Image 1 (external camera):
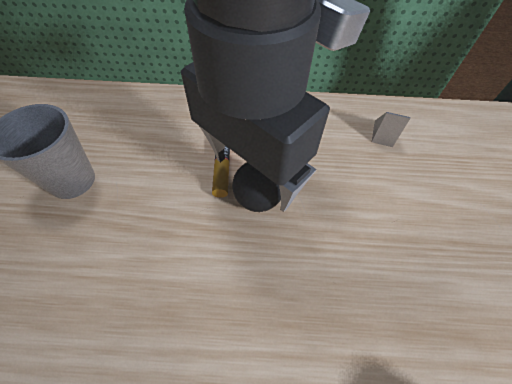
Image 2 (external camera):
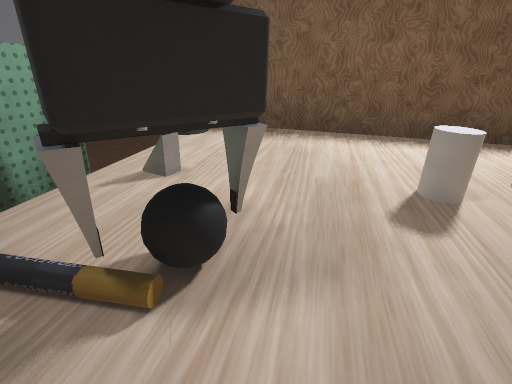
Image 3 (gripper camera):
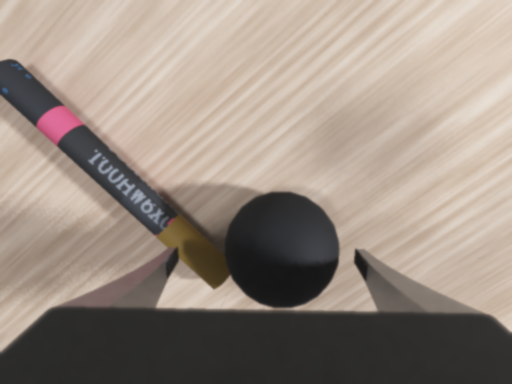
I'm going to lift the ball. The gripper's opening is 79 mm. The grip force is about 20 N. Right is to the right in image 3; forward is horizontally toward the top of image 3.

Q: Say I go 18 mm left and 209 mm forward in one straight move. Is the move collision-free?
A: Yes.
